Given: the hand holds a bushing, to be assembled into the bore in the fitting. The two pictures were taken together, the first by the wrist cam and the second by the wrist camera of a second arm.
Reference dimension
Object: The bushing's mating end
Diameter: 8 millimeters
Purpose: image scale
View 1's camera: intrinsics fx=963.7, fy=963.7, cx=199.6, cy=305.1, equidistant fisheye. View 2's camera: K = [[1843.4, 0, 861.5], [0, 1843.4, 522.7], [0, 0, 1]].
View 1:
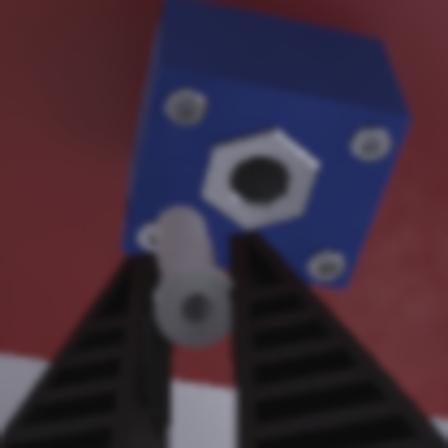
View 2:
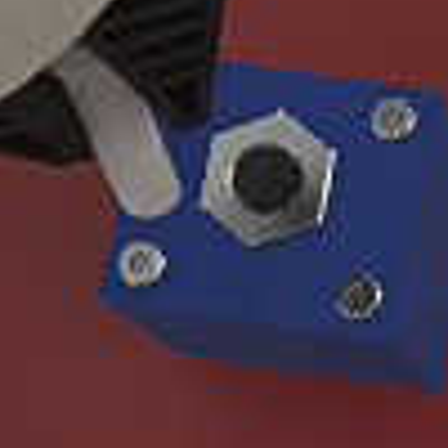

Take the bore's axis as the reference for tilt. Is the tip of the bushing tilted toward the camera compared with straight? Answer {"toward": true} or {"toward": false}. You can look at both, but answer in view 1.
{"toward": false}
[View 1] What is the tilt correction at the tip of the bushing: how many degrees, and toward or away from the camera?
17° toward the camera
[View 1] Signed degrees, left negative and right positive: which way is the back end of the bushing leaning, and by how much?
+6°
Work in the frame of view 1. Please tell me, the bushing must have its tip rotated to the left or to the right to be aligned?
To the right.
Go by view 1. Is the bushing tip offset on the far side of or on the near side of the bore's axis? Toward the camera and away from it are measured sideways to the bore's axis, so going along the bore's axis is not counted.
far side
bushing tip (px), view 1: (180,230)
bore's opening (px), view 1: (260,182)
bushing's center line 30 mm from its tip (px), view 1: (196,305)
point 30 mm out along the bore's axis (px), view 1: (270,301)
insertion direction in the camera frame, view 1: [0.00, -0.65, 0.76]
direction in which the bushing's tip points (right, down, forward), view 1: [-0.09, -0.39, 0.91]
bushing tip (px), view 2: (150,192)
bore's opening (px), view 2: (265,177)
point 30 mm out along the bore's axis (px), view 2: (188,93)
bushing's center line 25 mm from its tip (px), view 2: (94,68)
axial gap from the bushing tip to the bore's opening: 0.78 cm
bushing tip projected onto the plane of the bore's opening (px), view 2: (171,211)
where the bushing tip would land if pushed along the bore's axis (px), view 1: (180,203)
